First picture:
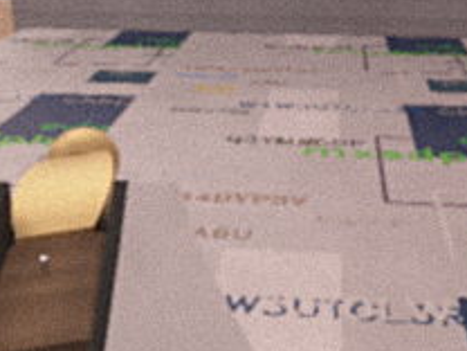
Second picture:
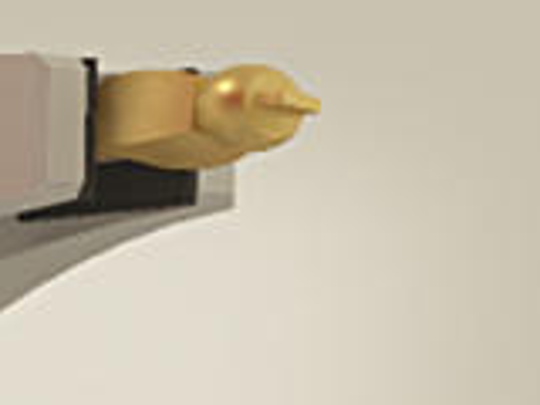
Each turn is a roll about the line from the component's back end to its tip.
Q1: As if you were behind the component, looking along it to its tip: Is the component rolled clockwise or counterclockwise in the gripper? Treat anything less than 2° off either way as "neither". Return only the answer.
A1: counterclockwise

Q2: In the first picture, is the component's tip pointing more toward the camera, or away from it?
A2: away

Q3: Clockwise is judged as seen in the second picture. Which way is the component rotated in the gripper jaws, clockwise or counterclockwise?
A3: clockwise
